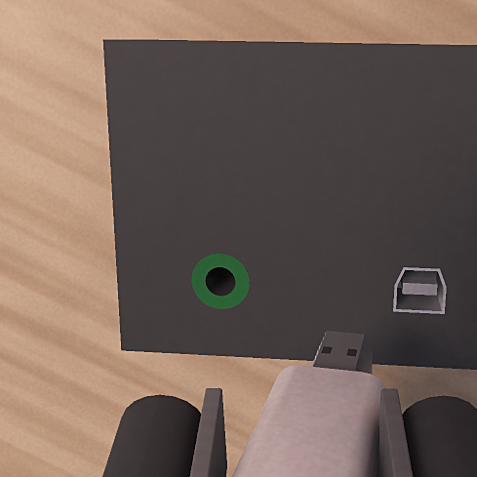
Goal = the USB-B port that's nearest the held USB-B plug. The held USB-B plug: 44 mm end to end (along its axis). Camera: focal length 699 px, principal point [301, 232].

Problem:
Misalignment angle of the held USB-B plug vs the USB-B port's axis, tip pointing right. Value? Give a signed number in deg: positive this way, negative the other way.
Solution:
8

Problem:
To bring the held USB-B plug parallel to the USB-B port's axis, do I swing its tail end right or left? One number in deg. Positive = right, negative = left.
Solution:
8

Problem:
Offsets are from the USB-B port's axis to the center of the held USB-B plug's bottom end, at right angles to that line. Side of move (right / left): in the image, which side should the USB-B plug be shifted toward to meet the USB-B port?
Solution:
Right

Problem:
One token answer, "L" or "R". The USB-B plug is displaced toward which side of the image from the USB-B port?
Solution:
L

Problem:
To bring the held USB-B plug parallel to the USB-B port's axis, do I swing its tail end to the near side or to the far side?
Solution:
Near side

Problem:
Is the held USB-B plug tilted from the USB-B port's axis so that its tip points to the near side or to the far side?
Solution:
Near side

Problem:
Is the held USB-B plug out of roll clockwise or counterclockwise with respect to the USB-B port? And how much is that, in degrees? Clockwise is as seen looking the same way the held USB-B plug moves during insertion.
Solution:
1 degree counterclockwise

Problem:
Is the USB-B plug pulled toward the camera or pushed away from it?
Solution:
pulled
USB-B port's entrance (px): [420, 290]
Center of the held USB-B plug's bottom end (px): [345, 353]
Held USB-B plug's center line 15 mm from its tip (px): [327, 413]
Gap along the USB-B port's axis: 29.2 mm
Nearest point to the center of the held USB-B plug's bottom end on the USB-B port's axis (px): [435, 359]
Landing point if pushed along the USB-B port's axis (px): [349, 286]
